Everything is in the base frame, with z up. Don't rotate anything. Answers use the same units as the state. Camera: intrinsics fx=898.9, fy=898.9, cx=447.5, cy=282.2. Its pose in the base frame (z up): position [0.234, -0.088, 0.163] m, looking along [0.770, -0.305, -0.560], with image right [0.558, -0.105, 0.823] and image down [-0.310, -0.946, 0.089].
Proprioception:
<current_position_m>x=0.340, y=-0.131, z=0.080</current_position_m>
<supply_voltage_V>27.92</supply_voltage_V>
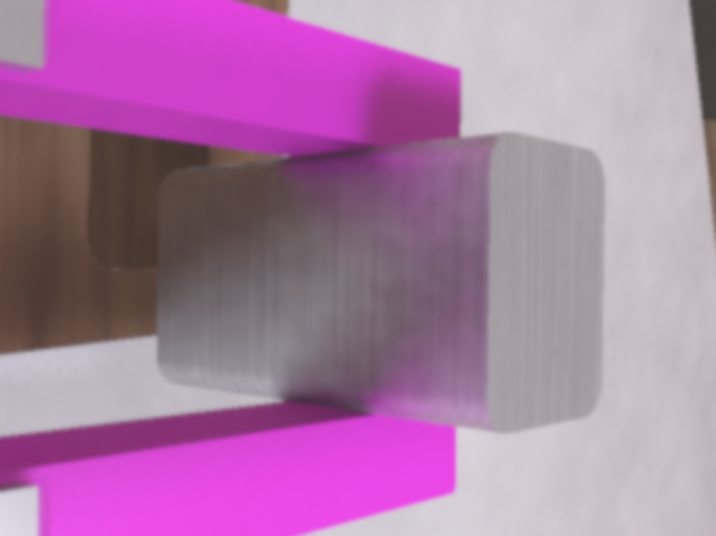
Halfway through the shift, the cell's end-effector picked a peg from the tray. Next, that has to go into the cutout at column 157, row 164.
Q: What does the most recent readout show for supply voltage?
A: 27.92 V
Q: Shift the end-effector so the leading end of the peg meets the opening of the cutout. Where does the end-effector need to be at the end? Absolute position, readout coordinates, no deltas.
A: x=0.346, y=-0.113, z=0.060
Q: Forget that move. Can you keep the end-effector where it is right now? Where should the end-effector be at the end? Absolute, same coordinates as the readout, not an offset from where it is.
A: x=0.340, y=-0.131, z=0.080
